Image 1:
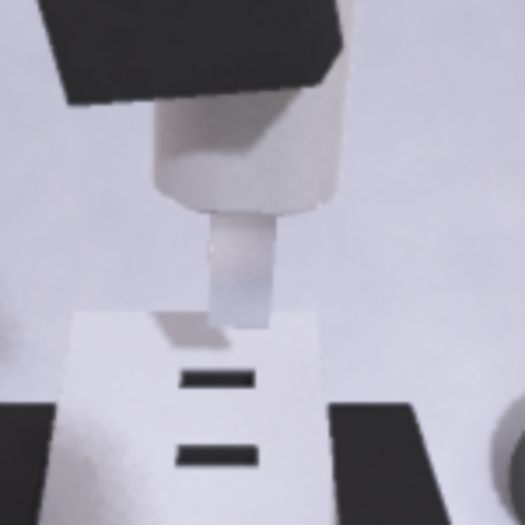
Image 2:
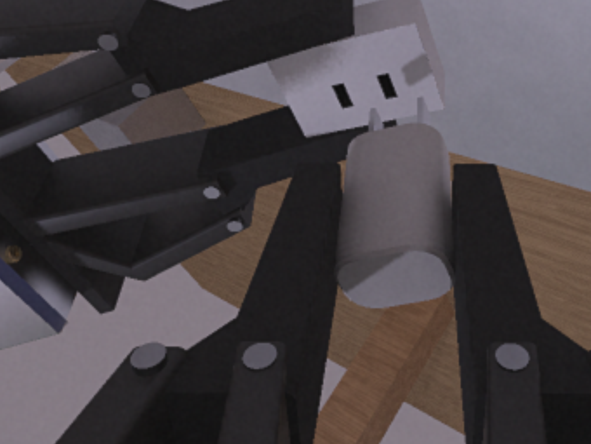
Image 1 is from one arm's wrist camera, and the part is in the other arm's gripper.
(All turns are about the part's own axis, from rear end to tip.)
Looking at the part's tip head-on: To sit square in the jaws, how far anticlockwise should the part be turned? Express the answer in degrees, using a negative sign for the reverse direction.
17.4

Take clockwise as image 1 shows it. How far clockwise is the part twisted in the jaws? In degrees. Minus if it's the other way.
-17.4
